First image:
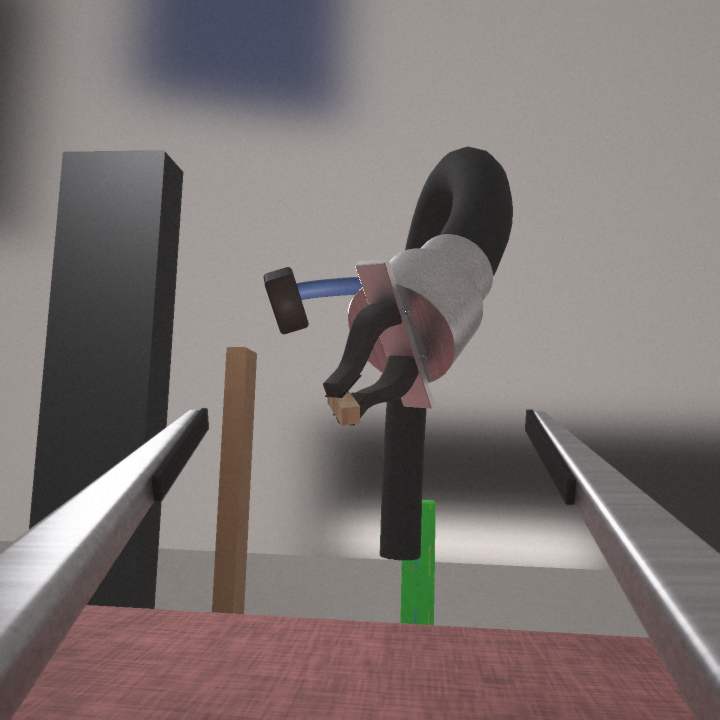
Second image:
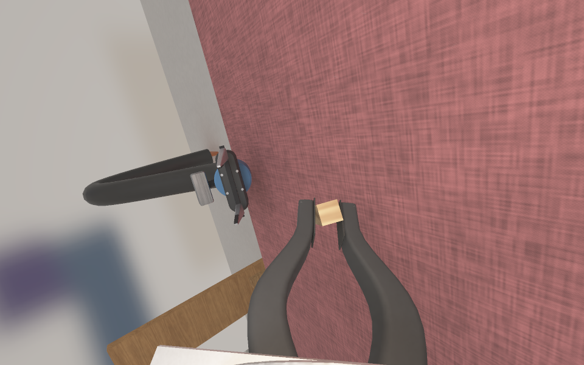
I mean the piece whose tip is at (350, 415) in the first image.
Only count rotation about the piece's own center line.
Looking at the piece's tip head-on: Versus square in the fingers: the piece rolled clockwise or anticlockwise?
clockwise
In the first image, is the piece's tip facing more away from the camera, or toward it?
toward
